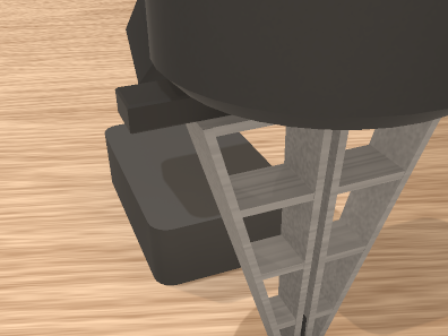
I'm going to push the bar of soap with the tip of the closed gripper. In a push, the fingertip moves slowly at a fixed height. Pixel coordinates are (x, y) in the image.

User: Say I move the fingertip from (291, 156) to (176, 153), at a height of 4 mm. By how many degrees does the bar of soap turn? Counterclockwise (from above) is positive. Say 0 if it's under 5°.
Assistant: 29
